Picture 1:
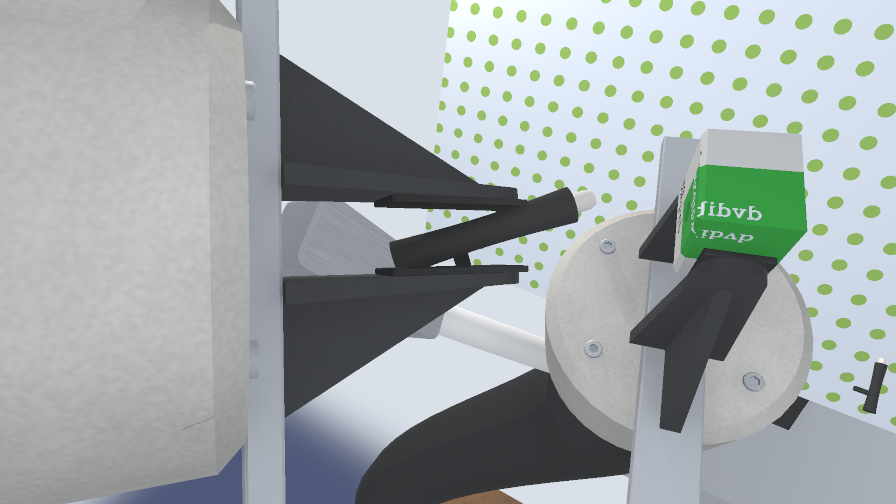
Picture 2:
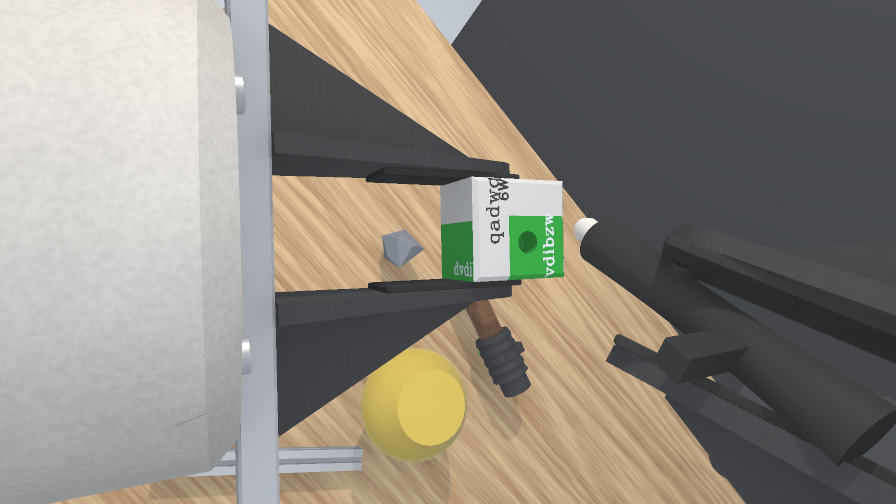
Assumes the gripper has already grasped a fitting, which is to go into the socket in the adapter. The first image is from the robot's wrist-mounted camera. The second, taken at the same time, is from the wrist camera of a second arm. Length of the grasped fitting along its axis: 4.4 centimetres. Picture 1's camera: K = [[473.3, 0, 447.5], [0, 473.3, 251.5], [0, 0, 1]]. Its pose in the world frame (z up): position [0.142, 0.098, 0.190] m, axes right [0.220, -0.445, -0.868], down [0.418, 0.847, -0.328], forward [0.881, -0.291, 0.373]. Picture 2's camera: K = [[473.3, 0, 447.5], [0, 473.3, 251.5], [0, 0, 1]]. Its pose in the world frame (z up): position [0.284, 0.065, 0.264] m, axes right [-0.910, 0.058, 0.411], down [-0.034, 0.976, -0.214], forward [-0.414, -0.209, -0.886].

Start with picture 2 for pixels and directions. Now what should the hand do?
Swing the fitting's back end 30° up in the image, pivoting on its tip. Shift the fitting 2 mm down in the image and 2 mm farther from the camera. Then push it straight in.
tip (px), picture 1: (593, 197)
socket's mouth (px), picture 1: (687, 212)
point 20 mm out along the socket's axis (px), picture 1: (581, 201)
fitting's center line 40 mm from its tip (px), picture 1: (413, 253)
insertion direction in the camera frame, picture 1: [0.94, 0.14, -0.30]
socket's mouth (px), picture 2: (527, 242)
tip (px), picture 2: (581, 226)
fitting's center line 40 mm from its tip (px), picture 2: (826, 407)
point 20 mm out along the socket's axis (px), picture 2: (597, 240)
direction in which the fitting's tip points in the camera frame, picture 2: [-0.41, -0.50, 0.76]
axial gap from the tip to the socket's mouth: 18 mm
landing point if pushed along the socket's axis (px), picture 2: (520, 230)
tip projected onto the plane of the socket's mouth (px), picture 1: (686, 207)

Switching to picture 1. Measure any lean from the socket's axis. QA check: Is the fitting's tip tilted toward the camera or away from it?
The tip is tilted 20° away from the camera.

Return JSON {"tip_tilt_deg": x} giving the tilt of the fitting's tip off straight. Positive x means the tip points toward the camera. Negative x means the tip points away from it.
{"tip_tilt_deg": -20}
